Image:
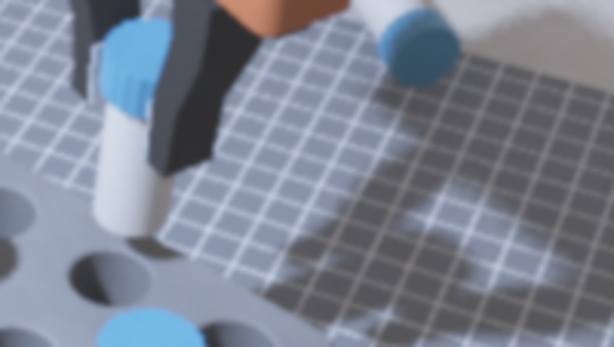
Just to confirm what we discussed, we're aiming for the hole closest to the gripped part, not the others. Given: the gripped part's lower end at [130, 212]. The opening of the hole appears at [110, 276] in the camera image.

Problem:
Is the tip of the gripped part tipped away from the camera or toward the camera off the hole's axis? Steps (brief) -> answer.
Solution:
Tip at [130, 212]
50 mm back along its center line: [148, 93]
If it were straight, that would be at [144, 89]
The difference has a component of 3.6 px toward the camera
At about 2.0 px/mm, that's 3.6 / 2.0 = 1.8 mm
Its rear end leans asin(1.8 / 50) = 2° that way, so its tip points away from the camera
So: away
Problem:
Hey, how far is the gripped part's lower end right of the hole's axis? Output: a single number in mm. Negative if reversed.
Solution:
4.2
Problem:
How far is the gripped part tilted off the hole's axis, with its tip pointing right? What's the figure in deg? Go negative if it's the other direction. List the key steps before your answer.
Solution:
Tip at [130, 212]
50 mm back along its center line: [148, 93]
If it were straight, that would be at [144, 89]
The difference has a component of 4.9 px right
At about 3.31 px/mm, that's 4.9 / 3.31 = 1.5 mm
Its rear end leans asin(1.5 / 50) = 2° that way, so its tip points left
So: -2
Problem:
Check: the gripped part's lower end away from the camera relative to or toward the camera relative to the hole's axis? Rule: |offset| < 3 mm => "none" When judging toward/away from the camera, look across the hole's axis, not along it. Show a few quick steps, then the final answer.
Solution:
Tip at [130, 212], hole at [110, 276]
Gap along the axis ≈ 15.0 mm
Pushed straight in, it lands at [126, 247]
Its miss has a component of 31.0 px away from the camera
Scale that way ≈ 2.07 px/mm
Offset = 31.0 / 2.07 = 15.0 mm
So: away
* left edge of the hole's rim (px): [69, 272]
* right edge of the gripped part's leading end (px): [164, 217]
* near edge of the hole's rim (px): [107, 305]
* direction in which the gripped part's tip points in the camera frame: [-0.02, 0.70, 0.71]
